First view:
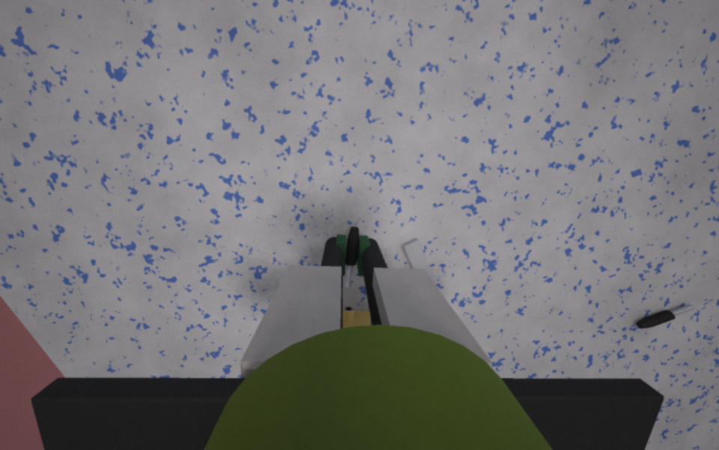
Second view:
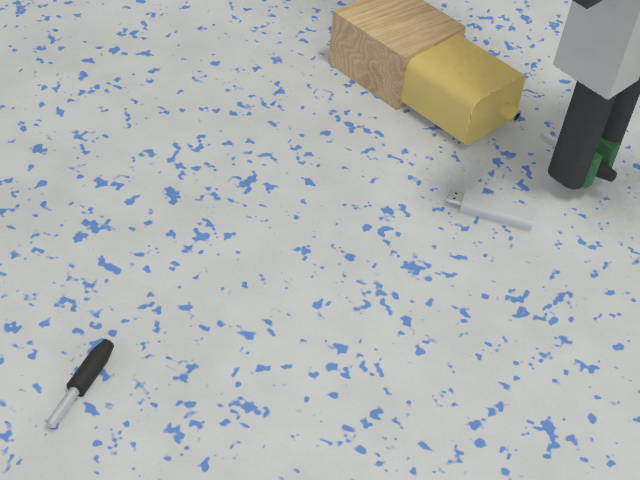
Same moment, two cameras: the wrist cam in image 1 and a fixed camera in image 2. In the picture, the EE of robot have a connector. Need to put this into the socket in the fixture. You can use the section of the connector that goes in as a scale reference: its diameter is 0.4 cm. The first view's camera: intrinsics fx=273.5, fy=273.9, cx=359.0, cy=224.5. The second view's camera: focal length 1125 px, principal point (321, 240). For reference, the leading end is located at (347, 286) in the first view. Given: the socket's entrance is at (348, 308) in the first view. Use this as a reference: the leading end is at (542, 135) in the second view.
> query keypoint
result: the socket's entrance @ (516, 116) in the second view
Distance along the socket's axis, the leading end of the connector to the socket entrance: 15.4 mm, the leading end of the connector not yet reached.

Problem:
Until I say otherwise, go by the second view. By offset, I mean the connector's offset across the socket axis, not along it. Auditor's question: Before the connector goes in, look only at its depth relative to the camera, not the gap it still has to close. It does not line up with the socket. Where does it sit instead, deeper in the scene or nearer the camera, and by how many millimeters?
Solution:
Deeper in the scene, 2.2 mm
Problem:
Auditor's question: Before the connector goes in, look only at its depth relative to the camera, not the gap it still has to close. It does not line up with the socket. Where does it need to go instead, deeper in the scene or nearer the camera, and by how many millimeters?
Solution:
Nearer the camera, 2.2 mm
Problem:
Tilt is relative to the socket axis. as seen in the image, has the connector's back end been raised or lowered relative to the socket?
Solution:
it's been raised.
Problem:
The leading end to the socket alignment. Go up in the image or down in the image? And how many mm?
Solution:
0.8 mm up
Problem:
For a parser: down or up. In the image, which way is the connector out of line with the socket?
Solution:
down
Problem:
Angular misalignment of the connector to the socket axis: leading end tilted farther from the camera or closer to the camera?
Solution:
farther
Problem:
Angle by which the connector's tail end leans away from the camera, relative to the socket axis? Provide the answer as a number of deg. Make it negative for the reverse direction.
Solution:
-6
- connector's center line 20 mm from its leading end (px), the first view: (350, 260)
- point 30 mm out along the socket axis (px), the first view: (350, 267)
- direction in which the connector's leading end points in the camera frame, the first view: [-0.12, 0.93, 0.34]
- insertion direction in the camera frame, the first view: [-0.06, 0.97, 0.25]
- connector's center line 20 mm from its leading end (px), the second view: (574, 154)
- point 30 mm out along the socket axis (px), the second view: (566, 148)
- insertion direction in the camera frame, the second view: [-0.69, -0.55, 0.47]
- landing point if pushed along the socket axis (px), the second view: (517, 119)
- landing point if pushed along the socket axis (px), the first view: (346, 307)
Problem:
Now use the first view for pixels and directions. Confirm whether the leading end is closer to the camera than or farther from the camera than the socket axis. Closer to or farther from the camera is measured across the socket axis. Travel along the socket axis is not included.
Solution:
farther
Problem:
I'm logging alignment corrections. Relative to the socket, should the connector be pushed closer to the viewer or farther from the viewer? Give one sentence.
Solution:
It should be pushed closer to the viewer.
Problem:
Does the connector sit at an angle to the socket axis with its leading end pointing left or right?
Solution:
left
